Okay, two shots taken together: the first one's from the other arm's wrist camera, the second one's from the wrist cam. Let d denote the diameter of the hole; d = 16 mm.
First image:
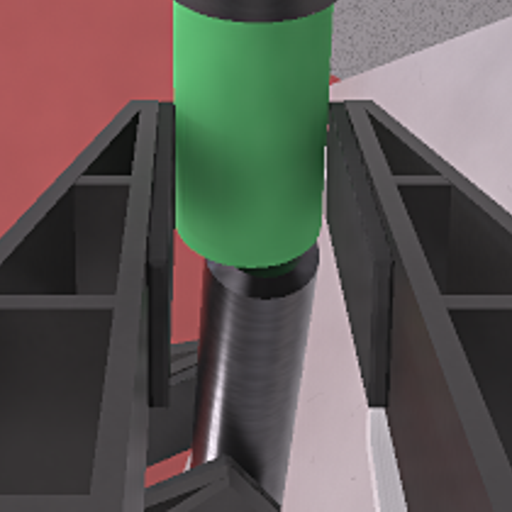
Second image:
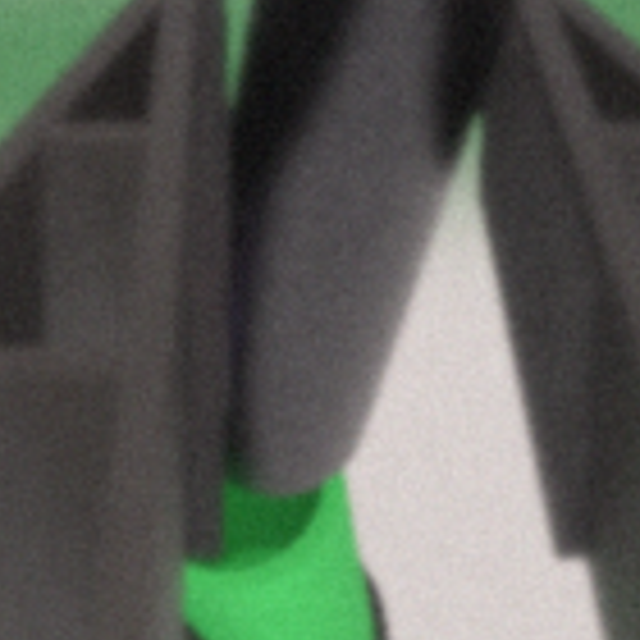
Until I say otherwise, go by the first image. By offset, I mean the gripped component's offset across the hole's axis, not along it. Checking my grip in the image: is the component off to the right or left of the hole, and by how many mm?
Right, 2 mm

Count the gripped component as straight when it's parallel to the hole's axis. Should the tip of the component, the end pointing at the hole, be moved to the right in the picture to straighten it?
No

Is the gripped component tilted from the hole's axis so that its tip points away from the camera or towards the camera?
Towards

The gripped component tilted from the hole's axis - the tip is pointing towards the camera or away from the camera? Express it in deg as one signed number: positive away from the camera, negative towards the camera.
-12

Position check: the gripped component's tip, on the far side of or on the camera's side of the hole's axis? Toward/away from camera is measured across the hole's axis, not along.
Far side

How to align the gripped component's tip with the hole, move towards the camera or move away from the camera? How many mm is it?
4 mm towards

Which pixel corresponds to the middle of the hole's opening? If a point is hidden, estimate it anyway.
(248, 218)

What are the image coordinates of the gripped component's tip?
(263, 241)

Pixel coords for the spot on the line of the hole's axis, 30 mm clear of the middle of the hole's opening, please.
(244, 389)

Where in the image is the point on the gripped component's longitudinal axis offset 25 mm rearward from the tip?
(251, 349)

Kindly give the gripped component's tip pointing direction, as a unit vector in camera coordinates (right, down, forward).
[0.04, -0.79, -0.61]

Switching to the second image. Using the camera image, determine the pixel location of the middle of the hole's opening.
(229, 476)

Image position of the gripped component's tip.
(269, 409)

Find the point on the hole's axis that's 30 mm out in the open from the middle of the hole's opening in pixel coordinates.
(183, 303)

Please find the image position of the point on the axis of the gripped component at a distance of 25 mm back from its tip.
(307, 269)

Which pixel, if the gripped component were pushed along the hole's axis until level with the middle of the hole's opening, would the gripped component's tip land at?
(277, 447)

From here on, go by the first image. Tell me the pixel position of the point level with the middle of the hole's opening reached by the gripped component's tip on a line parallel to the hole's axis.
(264, 198)

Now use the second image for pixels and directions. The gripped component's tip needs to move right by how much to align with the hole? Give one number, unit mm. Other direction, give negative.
-5

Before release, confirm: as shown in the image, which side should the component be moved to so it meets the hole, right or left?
Left

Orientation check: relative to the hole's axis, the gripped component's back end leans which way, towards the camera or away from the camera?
Towards

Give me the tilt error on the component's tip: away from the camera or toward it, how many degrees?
Away from the camera, 5°
